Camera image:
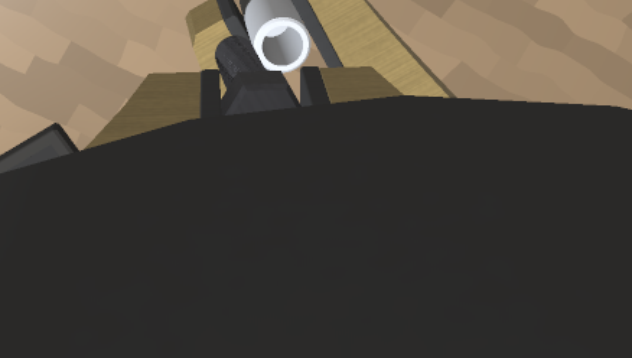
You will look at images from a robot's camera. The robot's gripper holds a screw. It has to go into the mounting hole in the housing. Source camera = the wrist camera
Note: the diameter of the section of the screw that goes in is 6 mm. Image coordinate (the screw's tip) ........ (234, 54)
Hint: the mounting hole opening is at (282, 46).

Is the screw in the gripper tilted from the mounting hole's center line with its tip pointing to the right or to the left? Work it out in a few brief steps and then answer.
Tip at (234, 54)
20 mm back along its center line: (254, 98)
If it were straight, that would be at (245, 99)
The difference has a component of 9.1 px to the right
At about 7.82 px/mm, that's 9.1 / 7.82 = 1.2 mm
Its tail end leans asin(1.2 / 20) = 3° that way, so its tip points to the left
So: left

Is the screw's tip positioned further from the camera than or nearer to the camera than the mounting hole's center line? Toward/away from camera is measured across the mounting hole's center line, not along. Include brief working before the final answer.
Tip at (234, 54), mounting hole at (282, 46)
Gap along the axis ≈ 3.8 mm
Pushed straight in, it lands at (232, 46)
Its miss has a component of 15.3 px nearer to the camera
Scale that way ≈ 6.39 px/mm
Offset = 15.3 / 6.39 = 2.4 mm
So: nearer
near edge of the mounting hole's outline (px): (276, 27)
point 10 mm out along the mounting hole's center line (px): (290, 66)
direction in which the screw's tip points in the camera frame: [-0.12, -0.39, 0.91]
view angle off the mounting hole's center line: 18°
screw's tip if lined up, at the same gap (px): (285, 53)
